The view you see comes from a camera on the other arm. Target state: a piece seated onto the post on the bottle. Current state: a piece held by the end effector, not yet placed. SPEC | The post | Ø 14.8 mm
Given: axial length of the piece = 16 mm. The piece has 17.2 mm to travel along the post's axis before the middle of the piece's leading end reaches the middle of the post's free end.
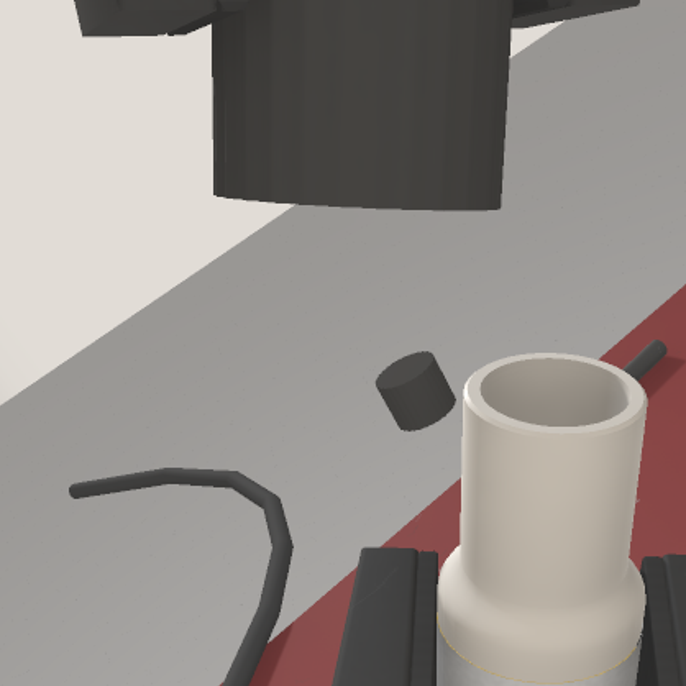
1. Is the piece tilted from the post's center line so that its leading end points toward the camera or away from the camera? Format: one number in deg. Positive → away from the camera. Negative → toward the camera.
-16
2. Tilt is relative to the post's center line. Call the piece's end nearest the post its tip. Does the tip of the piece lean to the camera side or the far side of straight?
It leans to the camera side, by 16°.
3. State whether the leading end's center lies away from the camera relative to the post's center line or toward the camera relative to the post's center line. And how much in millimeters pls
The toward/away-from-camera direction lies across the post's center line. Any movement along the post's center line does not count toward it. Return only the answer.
Toward, 6.2 mm
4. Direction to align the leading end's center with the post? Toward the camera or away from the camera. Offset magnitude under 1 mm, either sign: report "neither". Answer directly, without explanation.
Away
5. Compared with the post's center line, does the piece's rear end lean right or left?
Right
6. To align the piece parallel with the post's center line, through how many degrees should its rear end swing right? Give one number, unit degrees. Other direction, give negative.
-2
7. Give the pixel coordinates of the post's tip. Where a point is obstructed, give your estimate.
[555, 390]
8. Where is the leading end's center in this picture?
[358, 201]
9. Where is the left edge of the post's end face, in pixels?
[463, 388]
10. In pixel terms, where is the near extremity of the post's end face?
[561, 435]
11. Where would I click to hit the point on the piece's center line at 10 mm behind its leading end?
[362, 43]
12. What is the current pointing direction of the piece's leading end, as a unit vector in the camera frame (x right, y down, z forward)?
[-0.05, 0.96, 0.29]
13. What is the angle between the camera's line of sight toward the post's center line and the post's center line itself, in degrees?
63°
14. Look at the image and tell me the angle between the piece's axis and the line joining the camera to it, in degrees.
88°
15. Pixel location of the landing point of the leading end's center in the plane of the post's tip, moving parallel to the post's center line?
[365, 423]
